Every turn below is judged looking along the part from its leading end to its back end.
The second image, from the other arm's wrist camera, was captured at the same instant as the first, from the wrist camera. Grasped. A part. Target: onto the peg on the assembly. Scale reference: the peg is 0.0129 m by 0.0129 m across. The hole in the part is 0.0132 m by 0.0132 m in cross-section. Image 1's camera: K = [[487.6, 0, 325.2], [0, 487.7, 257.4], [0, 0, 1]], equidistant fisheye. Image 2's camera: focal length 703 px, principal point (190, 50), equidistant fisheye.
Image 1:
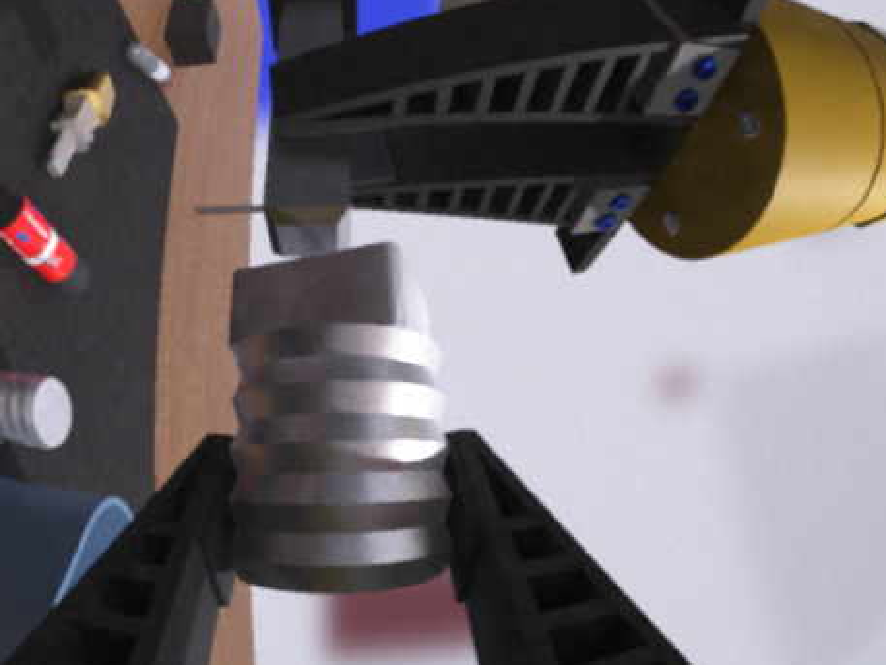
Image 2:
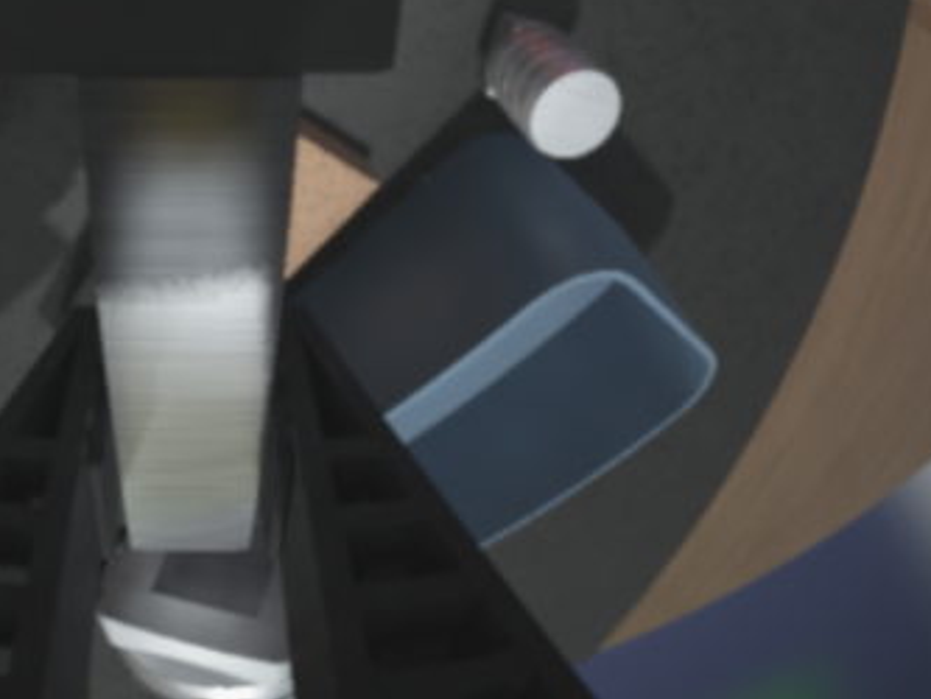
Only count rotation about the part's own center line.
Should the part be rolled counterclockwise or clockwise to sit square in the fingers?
Counterclockwise
